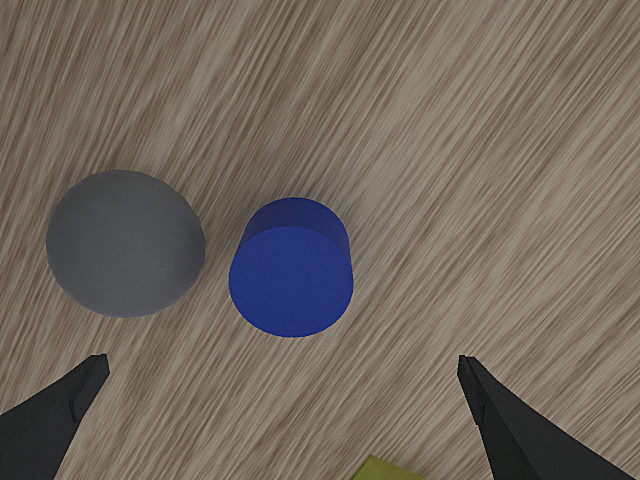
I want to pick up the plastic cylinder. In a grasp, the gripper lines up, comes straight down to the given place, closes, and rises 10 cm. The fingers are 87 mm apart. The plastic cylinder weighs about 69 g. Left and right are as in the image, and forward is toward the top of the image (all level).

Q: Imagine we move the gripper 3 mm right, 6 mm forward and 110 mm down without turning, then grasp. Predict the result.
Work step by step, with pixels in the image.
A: Open fingertips: [209, 200] and [406, 200]
Their height above the table: 8 mm
Way in: clear.
The fingers overlap it by 29 mm from their tips.
They meet a corner or a slope.
That's too steep for friction to hold.
Answer: It slips out as the fingers close.

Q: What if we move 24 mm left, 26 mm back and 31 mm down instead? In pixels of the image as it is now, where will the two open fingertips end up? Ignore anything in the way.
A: [83, 371] and [351, 372]

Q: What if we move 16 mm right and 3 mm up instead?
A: [170, 370] and [528, 372]

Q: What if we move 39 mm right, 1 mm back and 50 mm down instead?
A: [279, 276] and [535, 277]

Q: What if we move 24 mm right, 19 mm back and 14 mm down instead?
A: [221, 387] and [523, 388]

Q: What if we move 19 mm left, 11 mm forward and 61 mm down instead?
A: [116, 231] and [364, 232]
